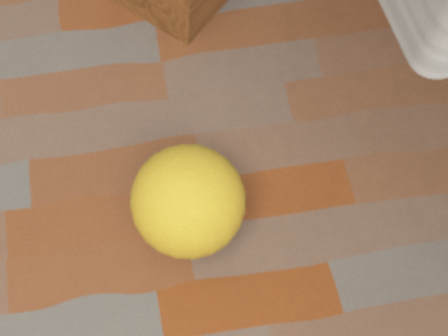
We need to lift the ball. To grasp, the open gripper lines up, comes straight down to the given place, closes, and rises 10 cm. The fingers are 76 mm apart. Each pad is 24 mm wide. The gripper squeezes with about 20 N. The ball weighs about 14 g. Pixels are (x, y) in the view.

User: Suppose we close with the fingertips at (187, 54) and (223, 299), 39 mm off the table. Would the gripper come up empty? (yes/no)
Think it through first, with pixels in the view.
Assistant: Way in: clear.
Between the pads: nothing. They close 4 mm short of it.
Answer: yes
